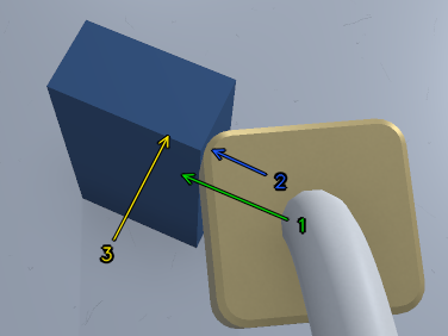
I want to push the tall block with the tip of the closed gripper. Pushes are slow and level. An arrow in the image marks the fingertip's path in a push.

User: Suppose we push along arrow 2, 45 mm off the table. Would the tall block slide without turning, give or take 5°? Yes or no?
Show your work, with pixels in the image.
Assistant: The push goes from [265, 174] to [213, 150].
In the image, it goes mostly left.
The center of mass is at [147, 147]. Projected to the push's height, it's at [149, 159].
The push's line passes above the center of mass.
Pushing left, above the center of mass, turns it counterclockwise.
Answer: No
